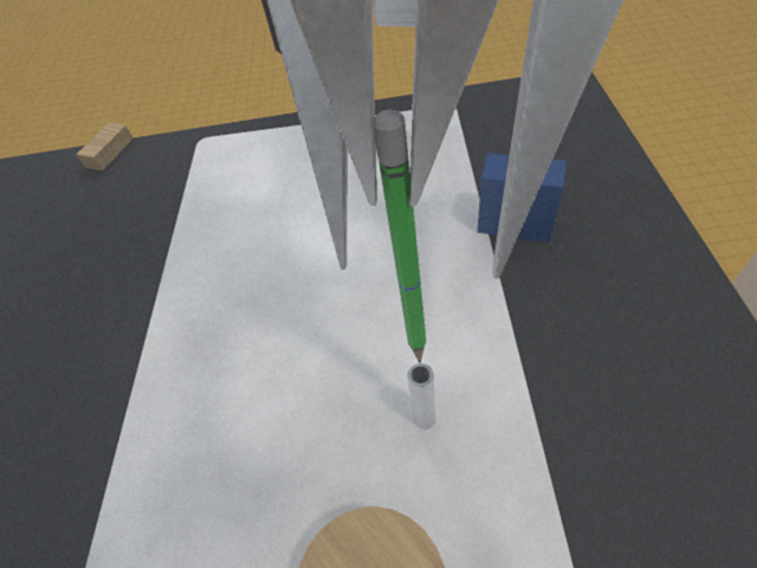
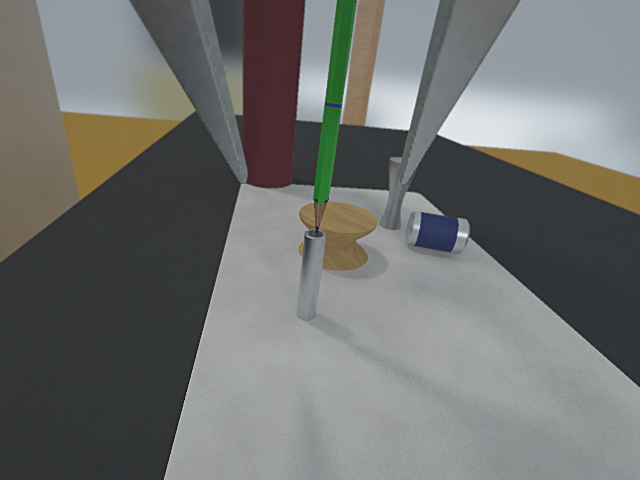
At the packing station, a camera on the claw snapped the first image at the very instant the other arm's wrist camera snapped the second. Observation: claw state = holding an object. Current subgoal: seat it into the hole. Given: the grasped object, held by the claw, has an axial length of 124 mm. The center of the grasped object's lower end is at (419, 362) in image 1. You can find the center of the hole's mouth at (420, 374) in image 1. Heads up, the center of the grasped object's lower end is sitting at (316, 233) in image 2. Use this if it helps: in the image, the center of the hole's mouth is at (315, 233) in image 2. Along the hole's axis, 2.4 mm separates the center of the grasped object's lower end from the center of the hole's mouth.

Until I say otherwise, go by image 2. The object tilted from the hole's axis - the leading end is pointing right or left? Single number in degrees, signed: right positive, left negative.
-0.7

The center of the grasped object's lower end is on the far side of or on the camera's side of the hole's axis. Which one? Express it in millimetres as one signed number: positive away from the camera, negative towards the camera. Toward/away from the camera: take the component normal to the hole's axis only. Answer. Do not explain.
-4.5

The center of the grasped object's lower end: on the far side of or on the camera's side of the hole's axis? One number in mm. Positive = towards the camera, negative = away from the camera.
+4.5
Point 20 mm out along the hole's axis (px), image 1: (418, 352)
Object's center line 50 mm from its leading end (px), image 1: (411, 297)
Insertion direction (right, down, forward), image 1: [0.11, 0.58, 0.81]
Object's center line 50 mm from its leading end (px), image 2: (330, 129)
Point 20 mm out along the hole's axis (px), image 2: (319, 196)
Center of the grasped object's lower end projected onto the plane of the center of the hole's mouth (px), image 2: (315, 237)
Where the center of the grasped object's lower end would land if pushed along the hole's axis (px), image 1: (420, 365)
